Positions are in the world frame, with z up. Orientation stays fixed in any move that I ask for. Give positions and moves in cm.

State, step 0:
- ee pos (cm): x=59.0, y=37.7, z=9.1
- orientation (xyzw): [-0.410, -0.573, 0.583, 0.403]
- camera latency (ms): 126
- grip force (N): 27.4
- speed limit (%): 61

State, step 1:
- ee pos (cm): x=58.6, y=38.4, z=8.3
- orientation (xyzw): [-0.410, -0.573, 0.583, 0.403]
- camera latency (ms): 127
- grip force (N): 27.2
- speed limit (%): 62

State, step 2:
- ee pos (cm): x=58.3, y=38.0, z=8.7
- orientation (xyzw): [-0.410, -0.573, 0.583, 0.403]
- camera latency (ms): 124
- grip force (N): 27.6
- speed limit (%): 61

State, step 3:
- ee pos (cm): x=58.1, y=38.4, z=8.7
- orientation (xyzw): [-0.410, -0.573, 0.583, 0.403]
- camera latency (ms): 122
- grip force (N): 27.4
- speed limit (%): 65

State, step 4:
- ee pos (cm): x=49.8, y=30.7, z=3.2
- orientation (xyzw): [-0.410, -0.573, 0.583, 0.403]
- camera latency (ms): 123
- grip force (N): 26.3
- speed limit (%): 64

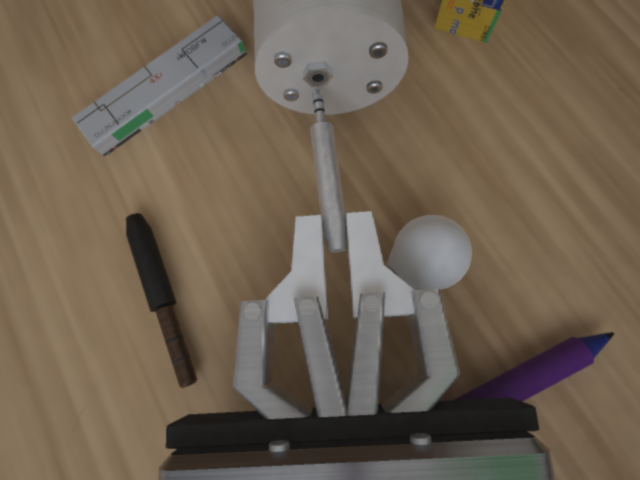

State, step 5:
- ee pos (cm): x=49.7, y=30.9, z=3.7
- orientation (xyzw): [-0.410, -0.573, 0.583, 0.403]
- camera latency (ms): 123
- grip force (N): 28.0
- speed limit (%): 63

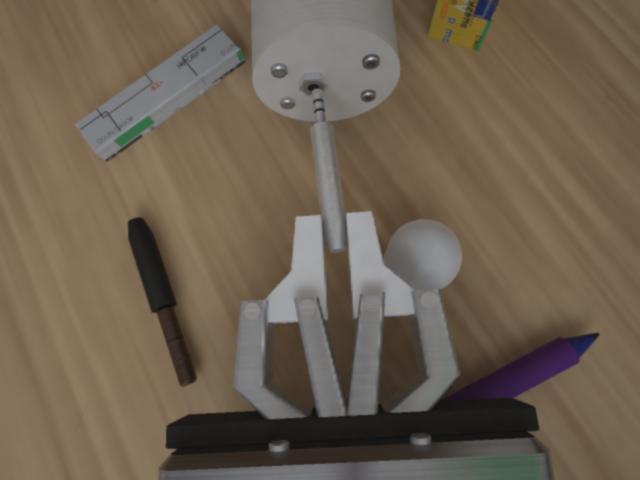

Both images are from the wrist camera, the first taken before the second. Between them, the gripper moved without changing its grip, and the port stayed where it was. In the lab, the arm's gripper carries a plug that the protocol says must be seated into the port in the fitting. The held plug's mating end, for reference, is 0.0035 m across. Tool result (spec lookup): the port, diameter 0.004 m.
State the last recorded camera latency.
123 ms

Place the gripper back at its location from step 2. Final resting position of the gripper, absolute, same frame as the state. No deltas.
x=58.3, y=38.0, z=8.7
